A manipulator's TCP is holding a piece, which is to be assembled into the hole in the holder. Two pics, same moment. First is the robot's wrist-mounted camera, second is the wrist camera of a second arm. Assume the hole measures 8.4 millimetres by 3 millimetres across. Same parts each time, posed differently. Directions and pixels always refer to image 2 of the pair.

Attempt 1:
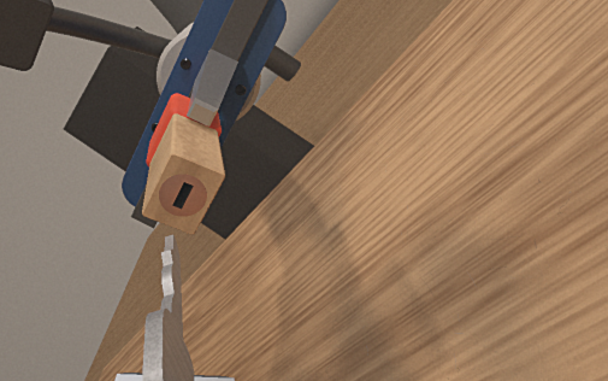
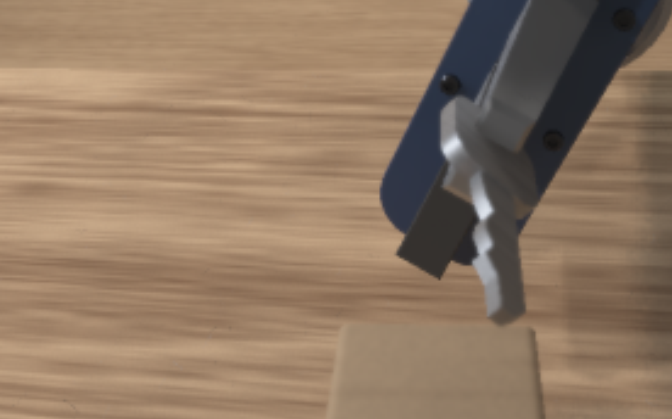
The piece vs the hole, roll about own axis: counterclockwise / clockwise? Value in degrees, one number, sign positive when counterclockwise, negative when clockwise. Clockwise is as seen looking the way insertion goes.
43
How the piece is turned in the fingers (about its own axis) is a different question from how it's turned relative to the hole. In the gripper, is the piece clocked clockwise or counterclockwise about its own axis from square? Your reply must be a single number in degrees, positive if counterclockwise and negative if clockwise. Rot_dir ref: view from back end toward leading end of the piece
21
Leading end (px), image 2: (500, 317)
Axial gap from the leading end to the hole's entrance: 10 mm

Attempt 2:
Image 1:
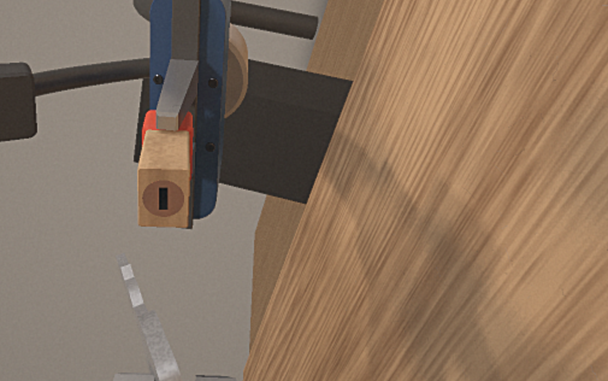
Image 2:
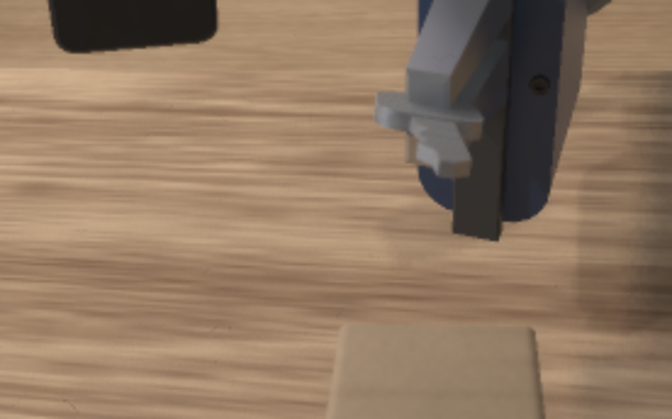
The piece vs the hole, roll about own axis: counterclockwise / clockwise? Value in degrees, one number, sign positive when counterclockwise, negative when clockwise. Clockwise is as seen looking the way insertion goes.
10
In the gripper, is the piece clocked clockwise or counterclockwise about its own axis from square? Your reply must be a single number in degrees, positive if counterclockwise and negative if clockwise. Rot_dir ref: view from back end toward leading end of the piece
11
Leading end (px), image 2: (446, 169)
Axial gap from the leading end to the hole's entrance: 28 mm

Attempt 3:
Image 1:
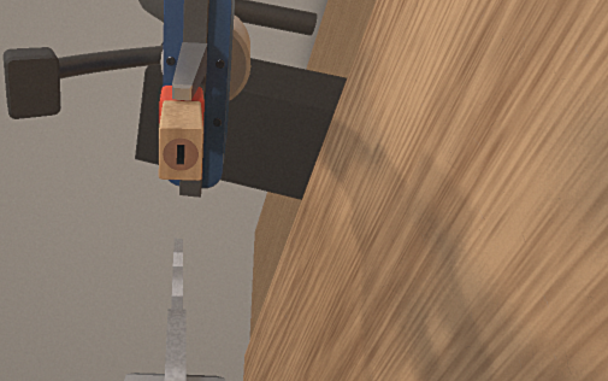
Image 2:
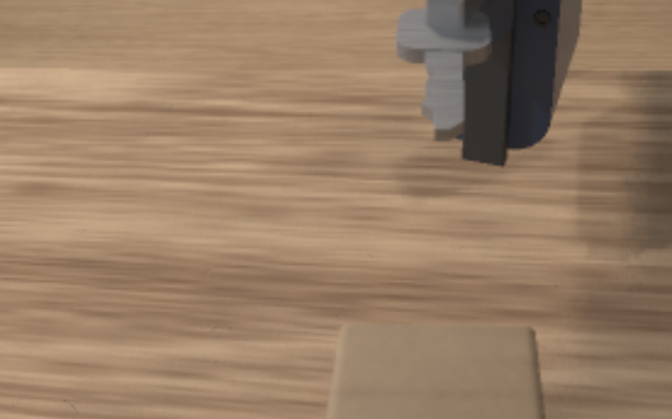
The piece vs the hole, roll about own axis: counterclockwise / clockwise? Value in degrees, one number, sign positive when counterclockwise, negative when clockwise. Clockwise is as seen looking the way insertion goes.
0
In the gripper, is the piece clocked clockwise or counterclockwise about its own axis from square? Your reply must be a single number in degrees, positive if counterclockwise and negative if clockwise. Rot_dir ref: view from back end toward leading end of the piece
0
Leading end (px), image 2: (441, 135)
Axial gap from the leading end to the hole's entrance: 51 mm

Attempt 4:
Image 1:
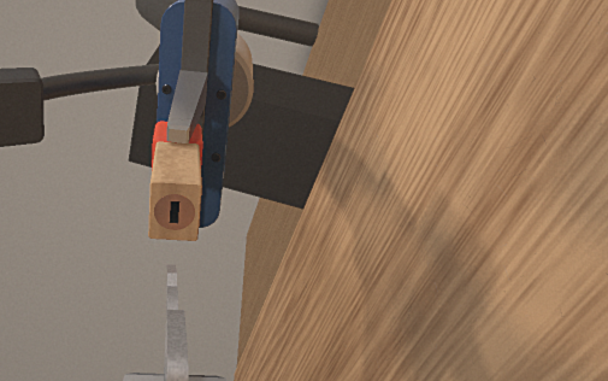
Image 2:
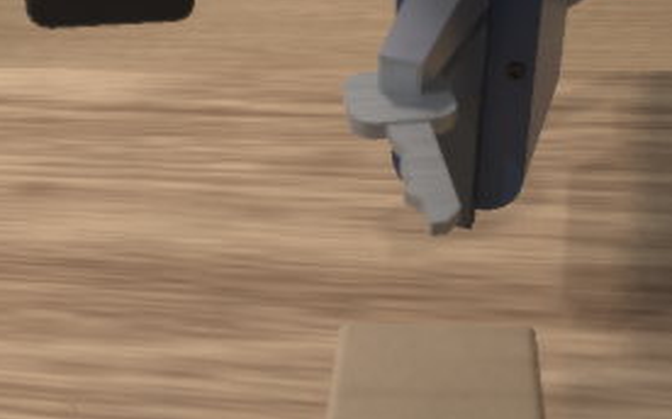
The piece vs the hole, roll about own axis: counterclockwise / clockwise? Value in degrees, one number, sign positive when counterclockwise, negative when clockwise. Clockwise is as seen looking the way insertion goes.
0
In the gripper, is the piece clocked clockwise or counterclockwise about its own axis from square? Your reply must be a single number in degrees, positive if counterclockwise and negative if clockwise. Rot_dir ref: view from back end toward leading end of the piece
-1
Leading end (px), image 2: (438, 228)
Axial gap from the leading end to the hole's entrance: 26 mm

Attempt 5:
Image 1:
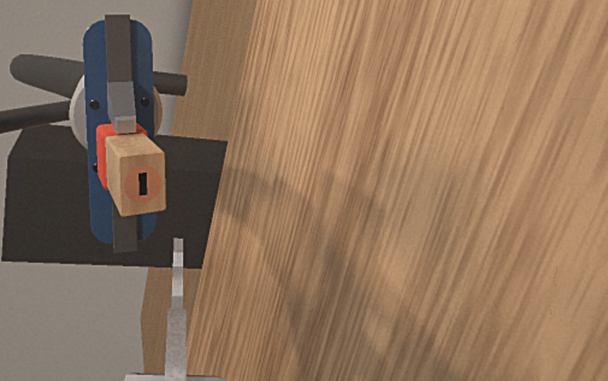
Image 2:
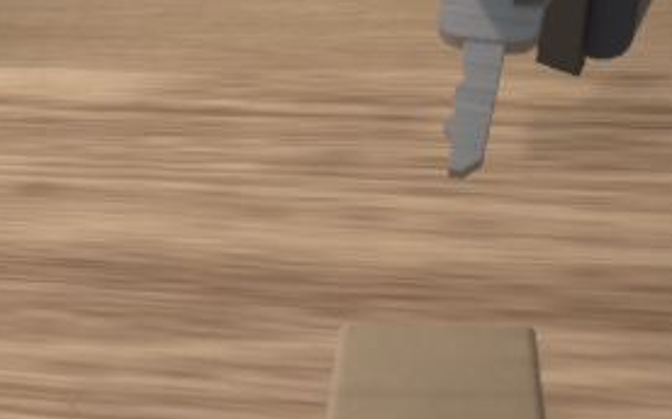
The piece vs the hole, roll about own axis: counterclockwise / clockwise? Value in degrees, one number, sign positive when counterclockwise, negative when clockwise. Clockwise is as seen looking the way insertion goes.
-1
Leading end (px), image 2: (455, 173)
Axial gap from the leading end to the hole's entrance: 40 mm

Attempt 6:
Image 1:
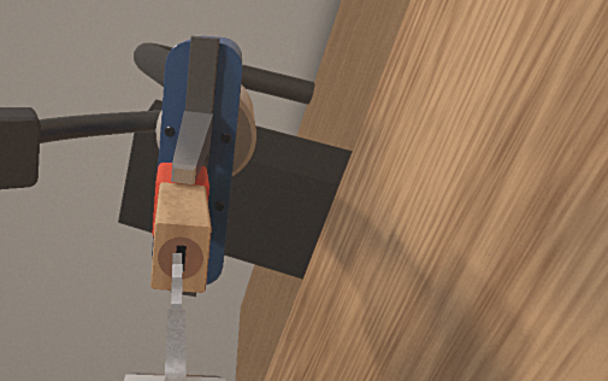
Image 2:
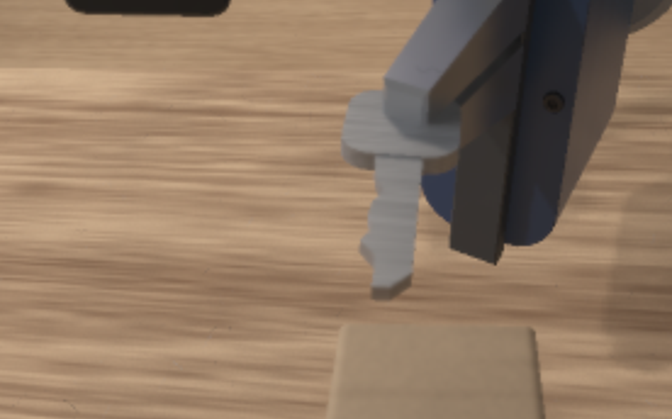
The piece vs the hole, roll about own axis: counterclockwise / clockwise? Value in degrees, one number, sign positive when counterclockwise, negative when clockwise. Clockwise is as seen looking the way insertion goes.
3
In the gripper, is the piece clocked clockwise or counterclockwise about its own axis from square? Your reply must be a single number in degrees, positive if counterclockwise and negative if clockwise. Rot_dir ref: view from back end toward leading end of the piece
0
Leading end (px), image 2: (380, 293)
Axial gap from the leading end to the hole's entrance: 12 mm
